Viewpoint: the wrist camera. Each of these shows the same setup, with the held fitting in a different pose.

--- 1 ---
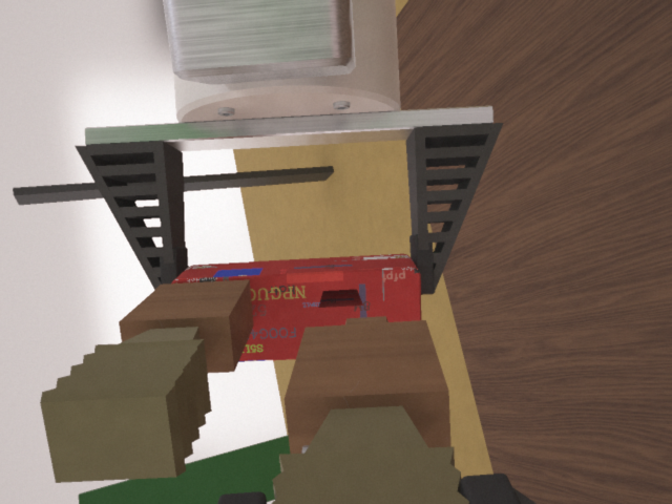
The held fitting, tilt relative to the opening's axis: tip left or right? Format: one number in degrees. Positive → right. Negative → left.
+3

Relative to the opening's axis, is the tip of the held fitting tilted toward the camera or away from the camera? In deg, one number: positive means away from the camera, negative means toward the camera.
0

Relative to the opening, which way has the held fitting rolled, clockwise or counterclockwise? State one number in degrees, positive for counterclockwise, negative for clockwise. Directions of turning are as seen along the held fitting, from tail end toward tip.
+2
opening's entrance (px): (340, 298)
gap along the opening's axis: 25.5 mm

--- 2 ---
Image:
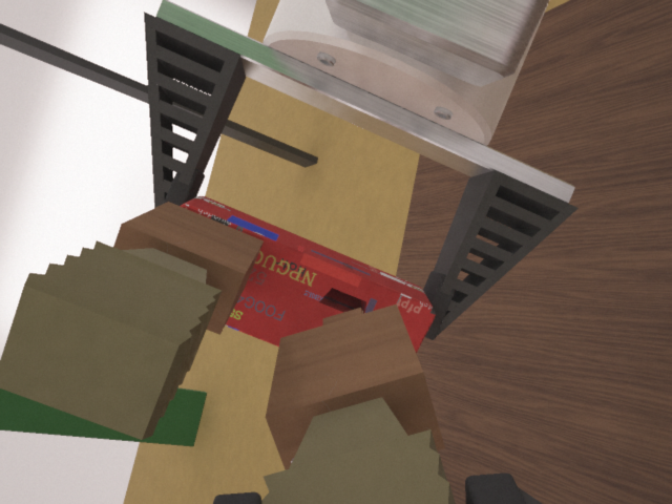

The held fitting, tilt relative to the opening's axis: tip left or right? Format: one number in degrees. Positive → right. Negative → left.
-1

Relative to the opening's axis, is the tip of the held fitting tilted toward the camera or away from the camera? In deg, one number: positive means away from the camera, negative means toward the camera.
-1

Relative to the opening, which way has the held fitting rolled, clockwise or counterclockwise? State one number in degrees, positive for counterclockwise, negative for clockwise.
+40
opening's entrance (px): (345, 303)
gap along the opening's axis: 10.2 mm
